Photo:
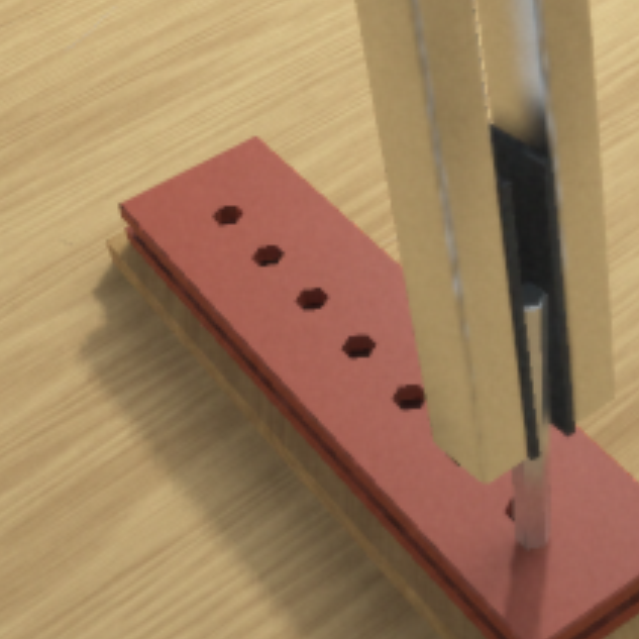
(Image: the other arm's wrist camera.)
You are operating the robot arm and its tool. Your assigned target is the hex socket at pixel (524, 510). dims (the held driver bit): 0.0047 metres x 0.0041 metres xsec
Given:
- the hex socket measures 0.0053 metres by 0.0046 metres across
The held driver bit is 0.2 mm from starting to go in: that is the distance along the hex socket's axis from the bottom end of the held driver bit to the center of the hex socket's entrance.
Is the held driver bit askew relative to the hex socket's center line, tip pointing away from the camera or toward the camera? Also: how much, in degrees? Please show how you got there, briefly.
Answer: If it were straight, the held driver bit would be seen about 36° from end-on
It's seen about 36° from end-on
Its top leans 36 - 36 = 0°
Answer: 0°

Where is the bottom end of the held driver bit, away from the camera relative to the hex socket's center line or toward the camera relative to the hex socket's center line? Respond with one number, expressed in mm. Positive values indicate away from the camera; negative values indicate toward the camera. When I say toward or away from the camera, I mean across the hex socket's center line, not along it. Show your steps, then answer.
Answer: Tip at (532, 536), hex socket at (524, 510)
Gap along the axis ≈ 0.2 mm
Pushed straight in, it lands at (532, 537)
Its miss has a component of 27.5 px toward the camera
Scale that way ≈ 6.18 px/mm
Offset = 27.5 / 6.18 = 4.4 mm
Answer: -4.4

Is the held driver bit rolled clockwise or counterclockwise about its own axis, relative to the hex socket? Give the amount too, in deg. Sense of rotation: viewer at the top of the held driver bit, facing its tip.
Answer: counterclockwise, 2°
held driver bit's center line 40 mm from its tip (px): (526, 317)
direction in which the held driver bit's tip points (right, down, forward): [0.08, 0.69, 0.72]
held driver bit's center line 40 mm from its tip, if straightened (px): (526, 317)
